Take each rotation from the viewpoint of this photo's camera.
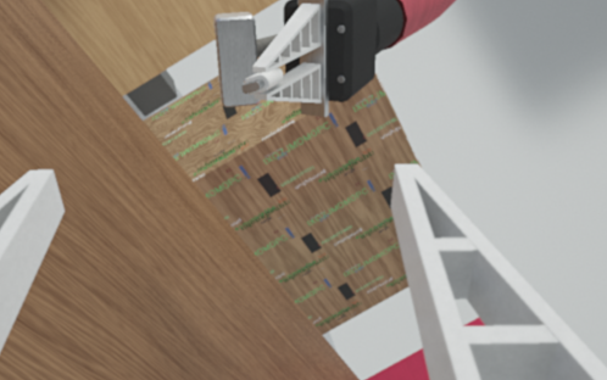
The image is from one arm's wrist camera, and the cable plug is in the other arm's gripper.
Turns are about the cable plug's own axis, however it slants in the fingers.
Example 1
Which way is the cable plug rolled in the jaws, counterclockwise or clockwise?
counterclockwise

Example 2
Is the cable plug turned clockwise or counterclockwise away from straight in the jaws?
counterclockwise
